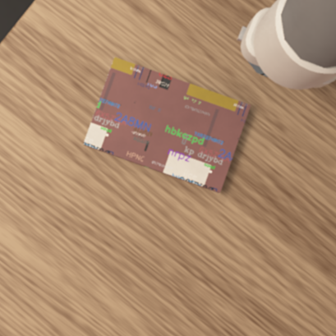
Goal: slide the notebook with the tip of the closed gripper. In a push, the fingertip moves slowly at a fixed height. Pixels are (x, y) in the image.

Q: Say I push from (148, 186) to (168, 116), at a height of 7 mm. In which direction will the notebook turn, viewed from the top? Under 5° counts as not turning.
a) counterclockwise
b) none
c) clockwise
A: b
